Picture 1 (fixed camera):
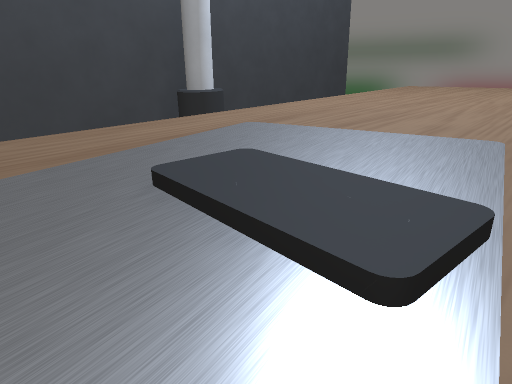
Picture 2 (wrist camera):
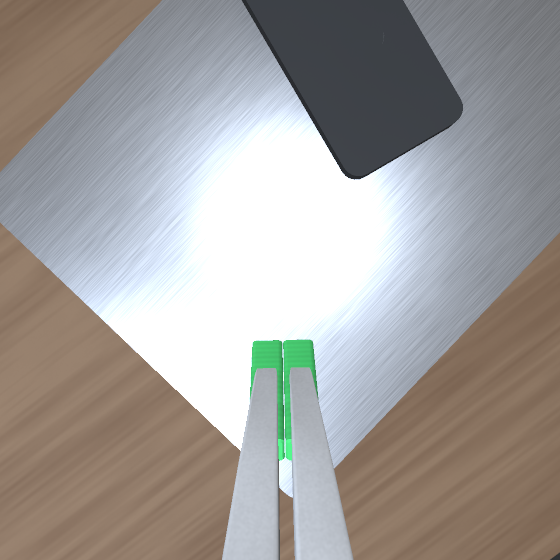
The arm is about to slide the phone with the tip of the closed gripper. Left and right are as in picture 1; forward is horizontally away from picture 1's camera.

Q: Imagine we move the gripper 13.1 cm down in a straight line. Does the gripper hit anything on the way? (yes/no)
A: yes
